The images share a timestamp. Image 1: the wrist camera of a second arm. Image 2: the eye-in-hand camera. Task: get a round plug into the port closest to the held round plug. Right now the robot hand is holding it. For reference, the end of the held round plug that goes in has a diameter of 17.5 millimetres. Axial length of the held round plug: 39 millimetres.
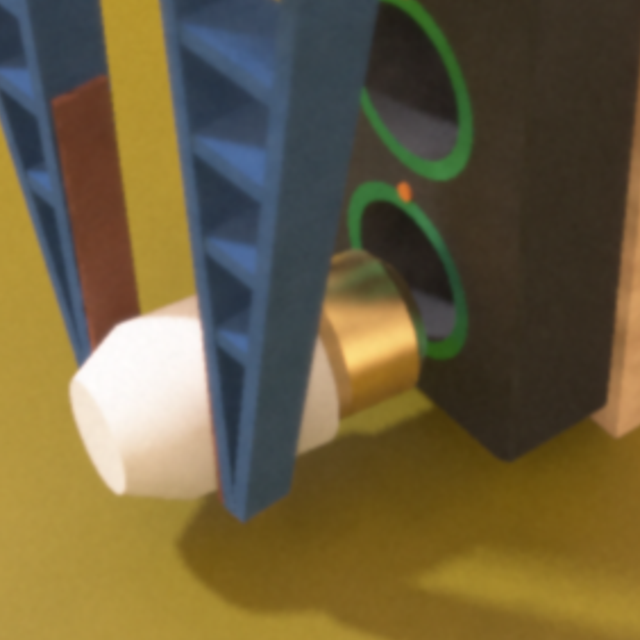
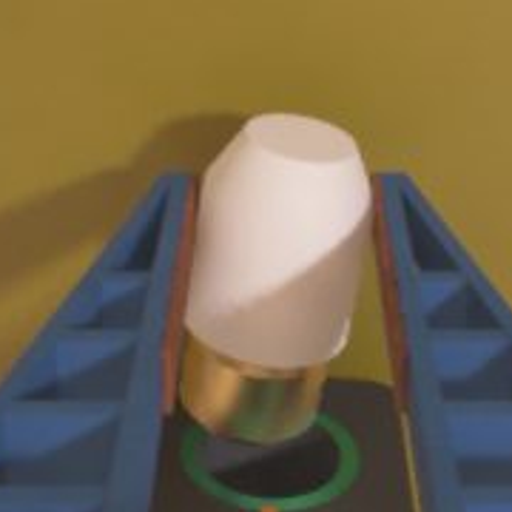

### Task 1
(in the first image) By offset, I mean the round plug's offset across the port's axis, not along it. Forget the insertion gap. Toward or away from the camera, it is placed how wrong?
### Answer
Too much toward the camera
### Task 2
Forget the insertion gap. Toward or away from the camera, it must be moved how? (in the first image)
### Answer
Away from the camera
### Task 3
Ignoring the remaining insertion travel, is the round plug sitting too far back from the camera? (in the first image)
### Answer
No.
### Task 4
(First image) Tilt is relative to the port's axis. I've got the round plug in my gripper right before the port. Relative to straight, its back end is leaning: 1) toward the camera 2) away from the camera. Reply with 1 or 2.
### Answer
2
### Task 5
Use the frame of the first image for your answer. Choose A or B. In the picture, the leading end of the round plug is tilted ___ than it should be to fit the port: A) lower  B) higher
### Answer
A
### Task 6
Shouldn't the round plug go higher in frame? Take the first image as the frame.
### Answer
Yes
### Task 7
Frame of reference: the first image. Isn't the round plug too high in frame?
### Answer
No
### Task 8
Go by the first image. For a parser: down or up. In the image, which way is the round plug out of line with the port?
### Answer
down
